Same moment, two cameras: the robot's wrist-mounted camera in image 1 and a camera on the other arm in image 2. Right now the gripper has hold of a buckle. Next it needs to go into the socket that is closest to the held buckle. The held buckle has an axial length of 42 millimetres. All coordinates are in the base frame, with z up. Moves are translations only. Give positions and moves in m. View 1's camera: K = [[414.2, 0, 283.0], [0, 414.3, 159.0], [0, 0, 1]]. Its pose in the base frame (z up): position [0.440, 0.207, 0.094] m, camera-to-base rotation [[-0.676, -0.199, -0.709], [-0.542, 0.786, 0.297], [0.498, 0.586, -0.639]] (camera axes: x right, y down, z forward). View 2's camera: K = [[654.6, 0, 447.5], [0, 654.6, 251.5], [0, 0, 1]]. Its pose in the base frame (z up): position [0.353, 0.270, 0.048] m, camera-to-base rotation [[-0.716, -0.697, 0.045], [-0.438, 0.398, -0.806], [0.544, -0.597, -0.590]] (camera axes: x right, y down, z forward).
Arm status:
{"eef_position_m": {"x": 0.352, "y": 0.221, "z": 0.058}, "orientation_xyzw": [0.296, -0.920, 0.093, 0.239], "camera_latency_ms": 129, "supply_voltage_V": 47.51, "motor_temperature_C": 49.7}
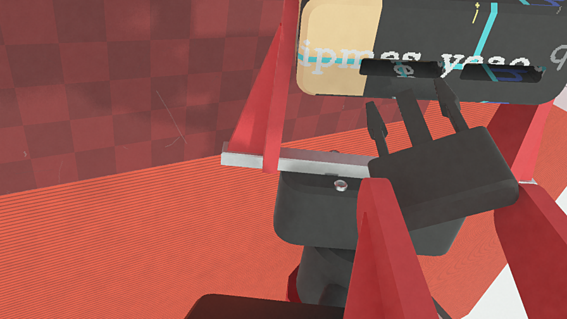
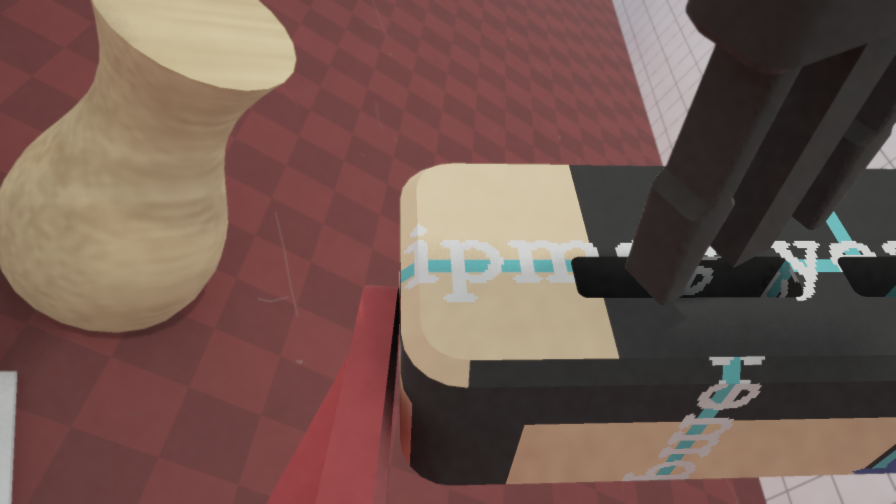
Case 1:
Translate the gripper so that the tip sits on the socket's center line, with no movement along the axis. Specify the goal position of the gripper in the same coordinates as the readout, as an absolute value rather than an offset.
{"x": 0.354, "y": 0.218, "z": 0.058}
